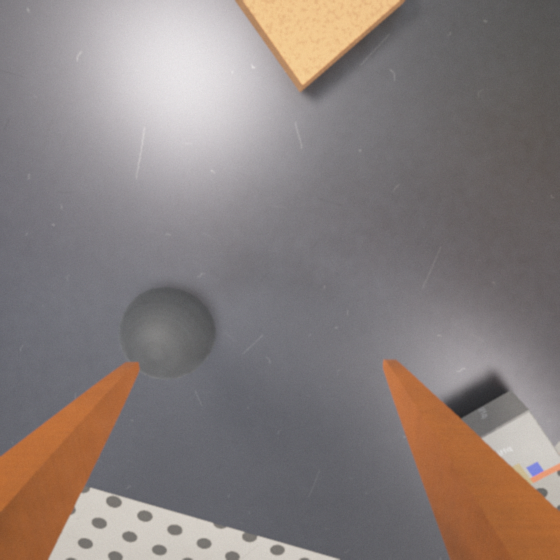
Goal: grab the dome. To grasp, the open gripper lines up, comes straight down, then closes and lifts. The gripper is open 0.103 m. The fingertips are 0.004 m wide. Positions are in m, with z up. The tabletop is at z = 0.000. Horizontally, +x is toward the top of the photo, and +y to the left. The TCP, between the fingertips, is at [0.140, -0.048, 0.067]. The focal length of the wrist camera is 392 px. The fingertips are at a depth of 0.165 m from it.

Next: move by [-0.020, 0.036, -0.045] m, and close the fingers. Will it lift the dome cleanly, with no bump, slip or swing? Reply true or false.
false

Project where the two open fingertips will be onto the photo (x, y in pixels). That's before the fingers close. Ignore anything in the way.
[106, 352] and [294, 350]

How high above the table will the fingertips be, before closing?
0.022 m
